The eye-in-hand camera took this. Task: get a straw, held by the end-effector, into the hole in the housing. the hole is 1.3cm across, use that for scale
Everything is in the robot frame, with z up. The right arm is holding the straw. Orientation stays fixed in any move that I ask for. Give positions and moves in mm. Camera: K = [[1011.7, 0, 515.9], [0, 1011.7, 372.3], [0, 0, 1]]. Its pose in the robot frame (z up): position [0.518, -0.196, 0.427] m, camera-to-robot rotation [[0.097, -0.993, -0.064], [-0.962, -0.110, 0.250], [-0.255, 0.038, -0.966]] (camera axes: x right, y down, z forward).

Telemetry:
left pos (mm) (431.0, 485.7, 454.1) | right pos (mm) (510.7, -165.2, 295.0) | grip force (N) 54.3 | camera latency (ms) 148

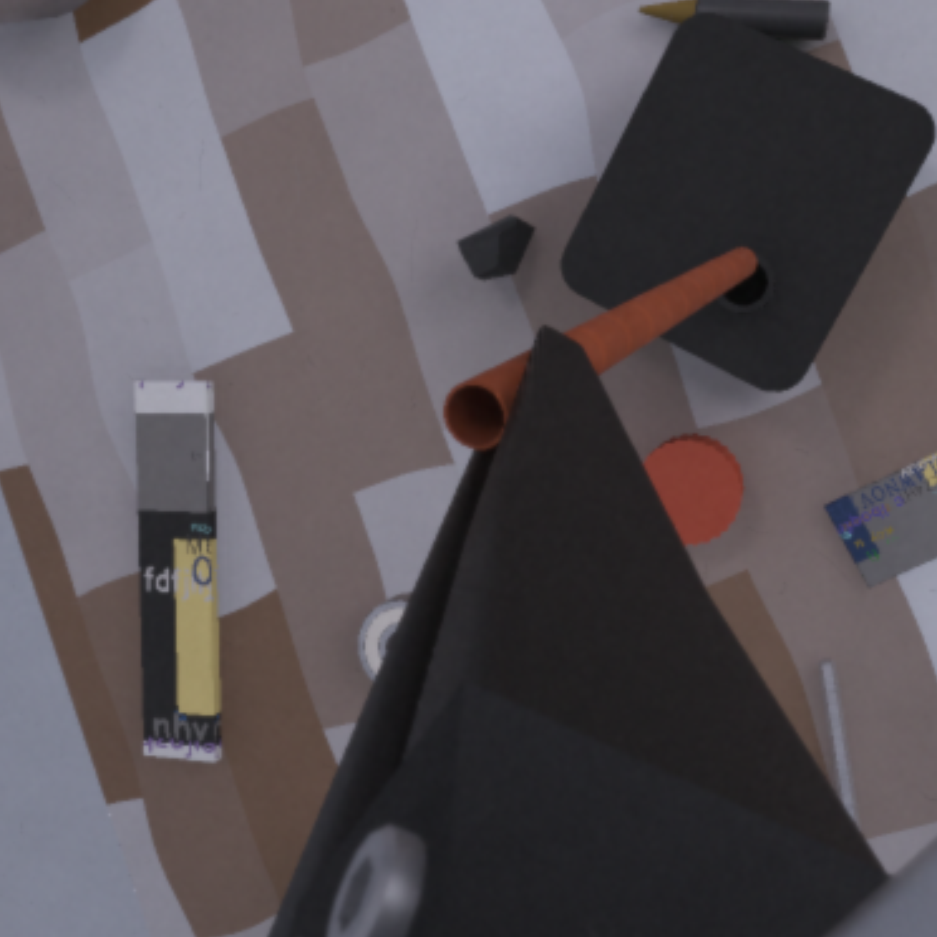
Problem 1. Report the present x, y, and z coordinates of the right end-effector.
(510.7, -165.2, 295.0)
